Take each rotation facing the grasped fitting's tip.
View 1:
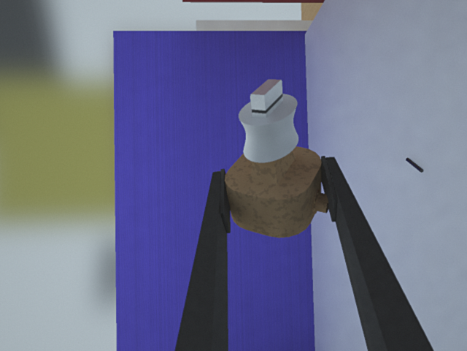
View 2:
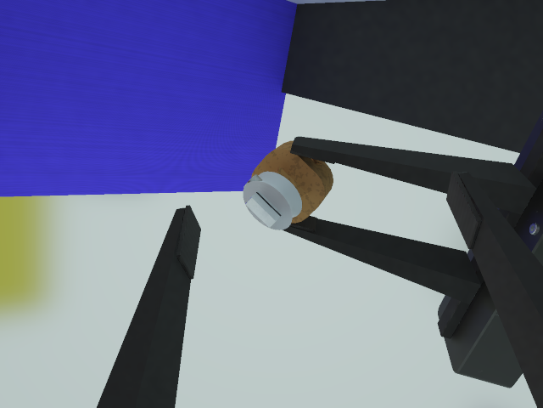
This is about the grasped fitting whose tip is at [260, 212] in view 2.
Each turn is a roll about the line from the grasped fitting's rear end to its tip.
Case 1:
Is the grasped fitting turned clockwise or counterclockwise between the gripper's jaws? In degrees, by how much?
27° clockwise
